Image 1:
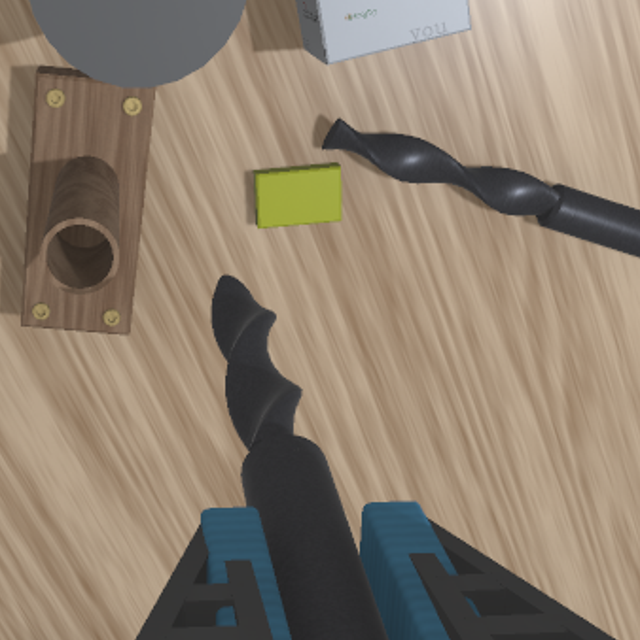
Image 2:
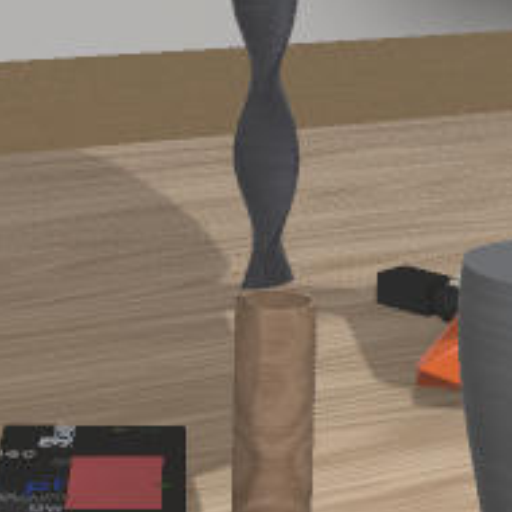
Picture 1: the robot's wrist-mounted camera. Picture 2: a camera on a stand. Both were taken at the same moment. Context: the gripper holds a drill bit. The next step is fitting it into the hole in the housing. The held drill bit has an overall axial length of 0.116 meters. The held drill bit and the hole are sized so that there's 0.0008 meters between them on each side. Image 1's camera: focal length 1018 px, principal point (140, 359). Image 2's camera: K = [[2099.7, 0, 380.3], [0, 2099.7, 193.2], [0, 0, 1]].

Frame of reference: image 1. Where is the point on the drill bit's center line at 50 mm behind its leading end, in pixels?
(270, 420)
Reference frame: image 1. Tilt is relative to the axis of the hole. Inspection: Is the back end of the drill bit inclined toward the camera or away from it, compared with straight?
The back end is inclined 2° away from the camera.
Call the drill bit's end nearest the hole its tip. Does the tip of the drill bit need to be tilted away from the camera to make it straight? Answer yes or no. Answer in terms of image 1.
yes
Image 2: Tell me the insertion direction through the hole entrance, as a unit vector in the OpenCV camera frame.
[-0.03, 0.98, 0.22]
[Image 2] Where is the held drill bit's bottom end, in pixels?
(267, 283)
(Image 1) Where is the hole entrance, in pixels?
(79, 256)
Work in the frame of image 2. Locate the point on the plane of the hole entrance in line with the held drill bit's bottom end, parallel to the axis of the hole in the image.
(266, 346)
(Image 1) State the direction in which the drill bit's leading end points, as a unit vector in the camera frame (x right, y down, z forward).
[-0.01, -0.43, 0.90]
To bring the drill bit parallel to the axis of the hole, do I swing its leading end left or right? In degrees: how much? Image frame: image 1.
left, 1 degree
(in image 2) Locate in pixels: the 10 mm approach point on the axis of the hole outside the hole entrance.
(277, 251)
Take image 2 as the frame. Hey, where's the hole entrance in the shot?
(276, 300)
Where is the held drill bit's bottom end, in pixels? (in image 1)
(238, 299)
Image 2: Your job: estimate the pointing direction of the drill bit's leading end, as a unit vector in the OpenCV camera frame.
[0.00, 0.98, 0.21]
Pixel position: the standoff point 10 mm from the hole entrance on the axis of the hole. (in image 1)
(78, 272)
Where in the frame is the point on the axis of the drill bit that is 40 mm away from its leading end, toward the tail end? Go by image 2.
(265, 69)
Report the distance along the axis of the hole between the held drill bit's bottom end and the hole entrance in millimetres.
12 mm
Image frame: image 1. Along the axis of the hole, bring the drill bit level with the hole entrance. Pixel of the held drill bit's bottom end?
(231, 279)
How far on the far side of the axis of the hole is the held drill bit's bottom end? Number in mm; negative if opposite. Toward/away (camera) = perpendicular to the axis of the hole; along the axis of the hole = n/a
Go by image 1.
9
